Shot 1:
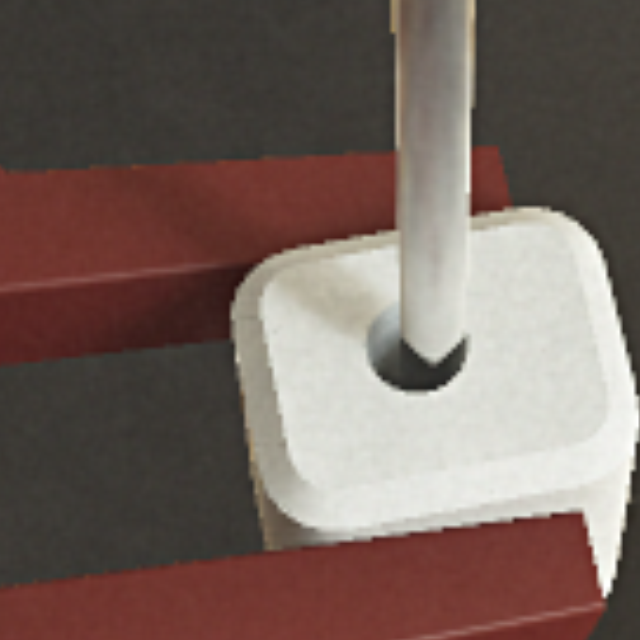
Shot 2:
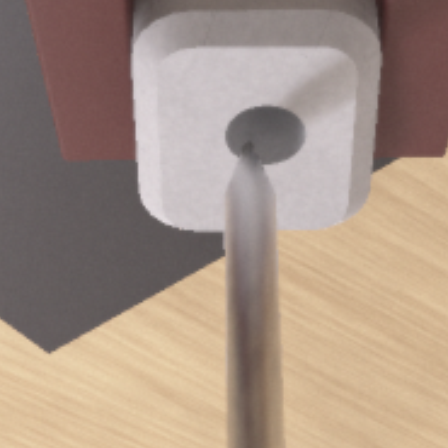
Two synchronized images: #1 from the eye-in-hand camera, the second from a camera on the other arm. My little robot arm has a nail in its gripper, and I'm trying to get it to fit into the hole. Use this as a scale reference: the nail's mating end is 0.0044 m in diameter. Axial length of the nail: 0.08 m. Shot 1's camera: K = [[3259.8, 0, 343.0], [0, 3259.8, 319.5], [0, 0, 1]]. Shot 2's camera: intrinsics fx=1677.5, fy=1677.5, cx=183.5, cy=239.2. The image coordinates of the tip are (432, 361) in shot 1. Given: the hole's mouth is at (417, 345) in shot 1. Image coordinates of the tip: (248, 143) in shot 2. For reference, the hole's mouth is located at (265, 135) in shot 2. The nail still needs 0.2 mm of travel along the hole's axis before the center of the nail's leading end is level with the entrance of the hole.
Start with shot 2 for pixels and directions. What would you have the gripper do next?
Shift the nail 1.5 mm to the right. Then guide it straight in.
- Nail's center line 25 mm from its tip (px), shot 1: (433, 207)
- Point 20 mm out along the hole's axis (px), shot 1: (416, 223)
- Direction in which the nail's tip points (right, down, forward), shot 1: [0.02, 0.39, 0.92]
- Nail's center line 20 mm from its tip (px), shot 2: (252, 317)
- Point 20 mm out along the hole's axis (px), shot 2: (271, 309)
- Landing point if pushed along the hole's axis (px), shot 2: (248, 142)
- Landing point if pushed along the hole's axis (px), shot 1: (432, 362)
